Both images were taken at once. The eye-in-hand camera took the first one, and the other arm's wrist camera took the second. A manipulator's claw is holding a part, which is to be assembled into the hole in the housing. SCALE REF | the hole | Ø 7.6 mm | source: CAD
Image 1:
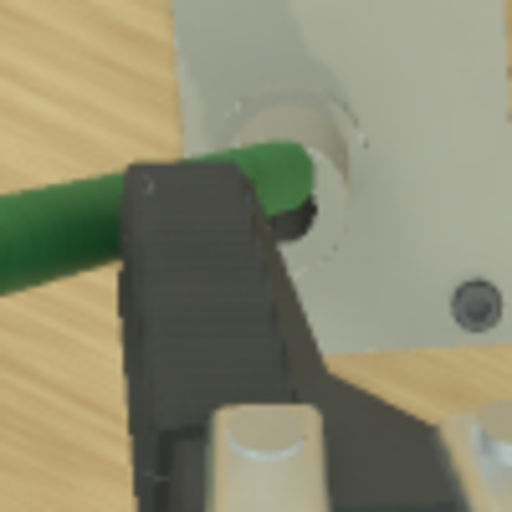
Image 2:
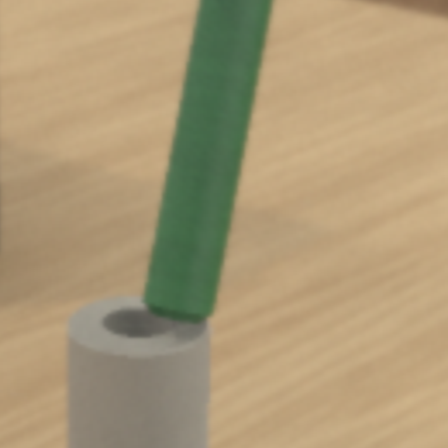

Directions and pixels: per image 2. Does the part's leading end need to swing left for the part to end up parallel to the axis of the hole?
No
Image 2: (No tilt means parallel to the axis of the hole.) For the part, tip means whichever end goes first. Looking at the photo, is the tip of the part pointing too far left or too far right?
It's pointing too far left.
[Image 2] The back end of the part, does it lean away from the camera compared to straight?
Yes
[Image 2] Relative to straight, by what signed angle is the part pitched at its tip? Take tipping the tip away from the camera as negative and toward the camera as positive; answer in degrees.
+17°
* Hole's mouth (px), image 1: [280, 209]
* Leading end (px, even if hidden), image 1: [286, 173]
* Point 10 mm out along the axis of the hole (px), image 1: [276, 230]
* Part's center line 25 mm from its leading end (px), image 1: [187, 198]
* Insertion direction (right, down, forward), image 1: [0.19, -0.15, 0.97]
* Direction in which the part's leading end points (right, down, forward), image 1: [0.50, -0.06, 0.86]
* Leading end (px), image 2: [176, 317]
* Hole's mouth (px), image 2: [138, 322]
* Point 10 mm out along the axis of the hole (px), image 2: [139, 230]
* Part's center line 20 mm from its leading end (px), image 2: [213, 122]
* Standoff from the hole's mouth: 1.4 mm
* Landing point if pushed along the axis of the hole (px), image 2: [175, 330]
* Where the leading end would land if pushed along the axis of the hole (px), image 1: [287, 171]
